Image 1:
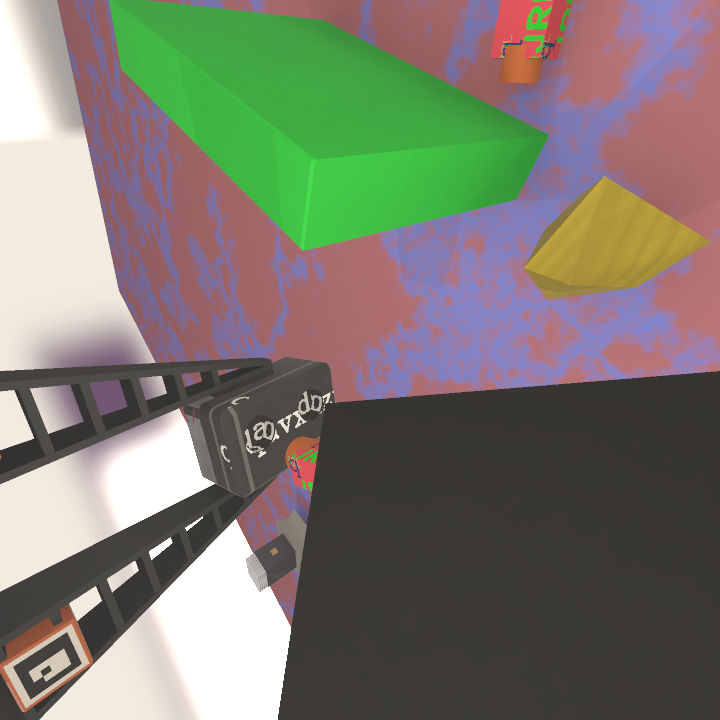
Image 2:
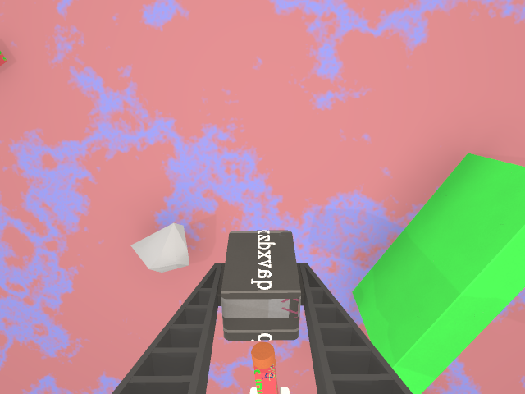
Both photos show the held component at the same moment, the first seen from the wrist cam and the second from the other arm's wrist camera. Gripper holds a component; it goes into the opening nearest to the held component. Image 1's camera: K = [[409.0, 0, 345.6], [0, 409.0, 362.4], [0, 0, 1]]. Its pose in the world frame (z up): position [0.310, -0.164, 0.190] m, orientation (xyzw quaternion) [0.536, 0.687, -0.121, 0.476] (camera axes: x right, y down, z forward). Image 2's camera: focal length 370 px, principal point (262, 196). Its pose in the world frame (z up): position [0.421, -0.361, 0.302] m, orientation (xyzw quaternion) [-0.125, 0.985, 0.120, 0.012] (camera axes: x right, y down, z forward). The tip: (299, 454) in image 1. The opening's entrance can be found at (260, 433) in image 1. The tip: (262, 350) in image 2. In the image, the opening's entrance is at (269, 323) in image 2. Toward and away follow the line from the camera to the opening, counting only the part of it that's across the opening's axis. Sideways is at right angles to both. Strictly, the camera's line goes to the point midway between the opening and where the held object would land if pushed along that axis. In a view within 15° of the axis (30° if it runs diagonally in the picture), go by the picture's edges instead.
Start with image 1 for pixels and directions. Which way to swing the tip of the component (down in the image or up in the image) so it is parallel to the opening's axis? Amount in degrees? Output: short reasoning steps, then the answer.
Tip at (299, 454)
10 mm back along its center line: (321, 460)
If it were straight, that would be at (322, 462)
The difference has a component of 2.0 px up in the image
At about 3.46 px/mm, that's 2.0 / 3.46 = 0.6 mm
Its rear end leans asin(0.6 / 10) = 3° that way, so its tip points down in the image
=> 3° up
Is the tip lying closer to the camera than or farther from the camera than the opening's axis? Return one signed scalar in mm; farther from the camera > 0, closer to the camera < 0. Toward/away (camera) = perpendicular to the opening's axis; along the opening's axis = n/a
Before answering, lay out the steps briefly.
Image 1: tip at (299, 454), opening at (260, 433)
Image 2: tip at (262, 350), opening at (269, 323)
Let g be the gap along the axis, d the offset away from image 1's camera, and s the offset downward in image 1
s ≈ 2.3 mm
In image 1 it looks 13.6 mm out along the axis: 0.65 g + 0.76 d - 0.01 s = 13.6
In image 2 it looks 12.6 mm out along the axis: 0.7 g - 0.52 d + 0.49 s = 12.6
Solving: g = 18.2 mm, d = 2.4 mm
=> 2.4
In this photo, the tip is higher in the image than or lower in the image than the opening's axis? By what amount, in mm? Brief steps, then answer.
Tip at (299, 454), opening at (260, 433)
Gap along the axis ≈ 18.1 mm
Pushed straight in, it lands at (262, 441)
Its miss has a component of 6.9 px down in the image
Scale that way ≈ 3.02 px/mm
Offset = 6.9 / 3.02 = 2.3 mm
=> 2.3 mm lower
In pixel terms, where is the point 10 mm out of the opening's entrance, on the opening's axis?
(279, 439)
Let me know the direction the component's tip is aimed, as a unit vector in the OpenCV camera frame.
[-0.73, -0.02, 0.69]
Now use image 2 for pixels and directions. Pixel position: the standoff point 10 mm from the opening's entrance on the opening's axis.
(269, 338)
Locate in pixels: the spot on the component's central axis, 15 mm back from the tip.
(265, 372)
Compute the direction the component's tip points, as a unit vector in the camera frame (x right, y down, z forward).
[-0.10, -0.90, -0.42]
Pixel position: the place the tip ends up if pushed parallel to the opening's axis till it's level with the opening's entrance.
(262, 322)
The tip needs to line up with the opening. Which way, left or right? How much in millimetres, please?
3.3 mm right
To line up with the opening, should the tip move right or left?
right
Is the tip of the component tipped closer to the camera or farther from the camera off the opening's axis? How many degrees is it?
1° farther
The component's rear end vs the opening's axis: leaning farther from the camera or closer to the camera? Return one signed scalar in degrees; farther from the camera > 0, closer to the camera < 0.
-1
